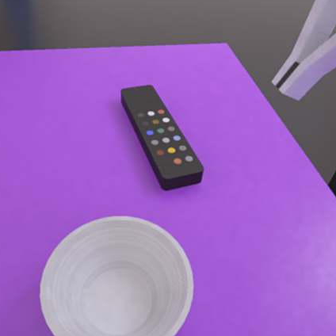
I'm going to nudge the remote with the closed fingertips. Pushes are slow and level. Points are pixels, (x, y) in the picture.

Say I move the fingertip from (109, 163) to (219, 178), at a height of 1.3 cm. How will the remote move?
It slides, and turns counterclockwise by about 30° (seen from above).
